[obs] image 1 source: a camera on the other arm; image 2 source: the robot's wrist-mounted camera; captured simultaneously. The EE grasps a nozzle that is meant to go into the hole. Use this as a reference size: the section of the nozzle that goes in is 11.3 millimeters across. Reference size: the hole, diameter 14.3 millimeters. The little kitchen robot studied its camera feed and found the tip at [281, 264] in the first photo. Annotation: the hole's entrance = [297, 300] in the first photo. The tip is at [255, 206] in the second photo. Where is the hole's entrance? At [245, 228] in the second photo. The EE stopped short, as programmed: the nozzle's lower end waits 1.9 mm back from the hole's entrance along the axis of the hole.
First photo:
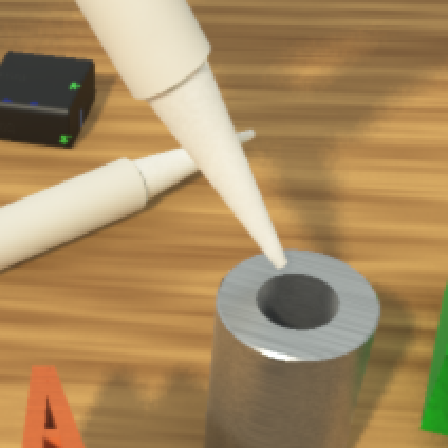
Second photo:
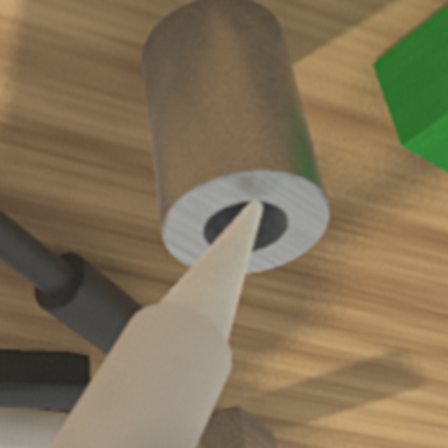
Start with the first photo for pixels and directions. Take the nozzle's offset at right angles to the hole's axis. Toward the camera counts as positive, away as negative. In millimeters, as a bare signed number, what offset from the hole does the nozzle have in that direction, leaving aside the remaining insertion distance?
-6.9
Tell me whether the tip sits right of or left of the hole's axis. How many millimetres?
3.8 mm left
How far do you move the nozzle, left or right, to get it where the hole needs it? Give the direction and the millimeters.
3.8 mm right
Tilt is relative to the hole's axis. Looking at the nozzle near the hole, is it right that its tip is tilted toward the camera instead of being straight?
Yes
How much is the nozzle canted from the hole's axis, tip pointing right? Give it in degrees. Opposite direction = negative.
32
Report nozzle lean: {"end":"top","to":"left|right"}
{"end":"top","to":"left"}
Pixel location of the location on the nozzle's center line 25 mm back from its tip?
[215, 149]
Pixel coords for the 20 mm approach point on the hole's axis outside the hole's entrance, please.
[313, 207]
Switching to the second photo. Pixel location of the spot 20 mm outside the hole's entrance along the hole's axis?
[264, 328]
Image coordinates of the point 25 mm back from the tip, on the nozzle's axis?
[211, 288]
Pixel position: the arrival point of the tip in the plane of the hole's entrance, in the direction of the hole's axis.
[253, 198]
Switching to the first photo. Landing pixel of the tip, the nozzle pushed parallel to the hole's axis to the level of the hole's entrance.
[280, 272]
